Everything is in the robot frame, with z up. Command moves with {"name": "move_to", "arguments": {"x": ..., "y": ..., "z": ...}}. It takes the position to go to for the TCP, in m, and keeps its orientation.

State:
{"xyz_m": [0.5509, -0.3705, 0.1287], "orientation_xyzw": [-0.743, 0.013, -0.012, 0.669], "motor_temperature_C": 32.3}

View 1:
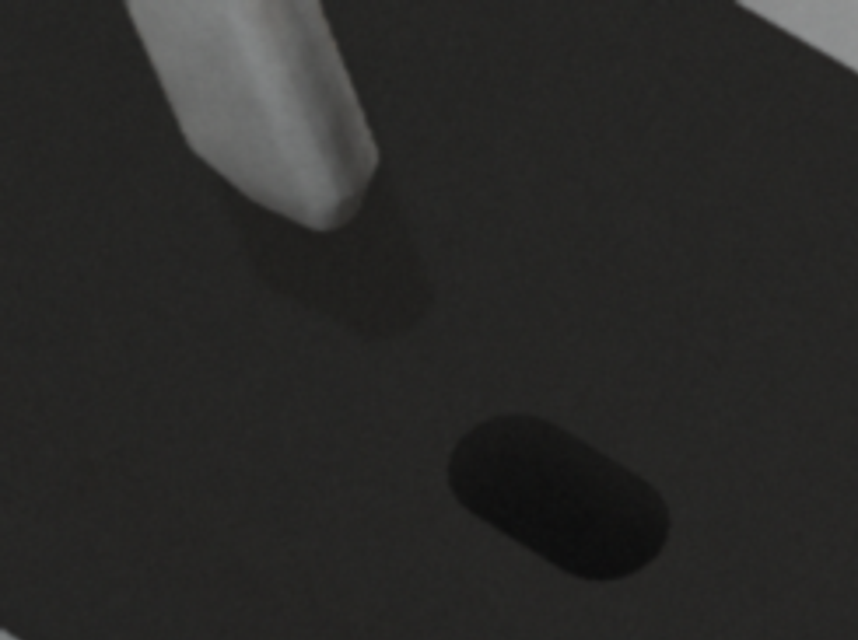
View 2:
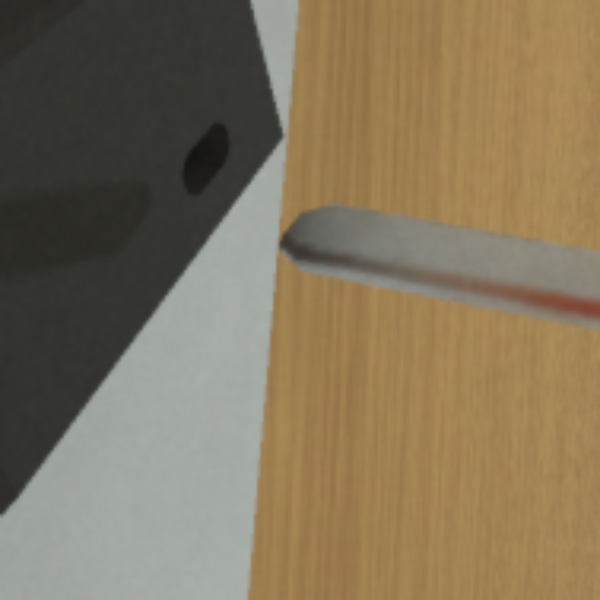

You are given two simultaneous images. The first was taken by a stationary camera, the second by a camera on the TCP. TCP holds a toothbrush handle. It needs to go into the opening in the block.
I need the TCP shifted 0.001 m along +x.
{"name": "move_to", "arguments": {"x": 0.5519, "y": -0.3705, "z": 0.1287}}
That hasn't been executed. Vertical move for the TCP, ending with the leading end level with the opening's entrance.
{"name": "move_to", "arguments": {"x": 0.5509, "y": -0.3705, "z": 0.1096}}
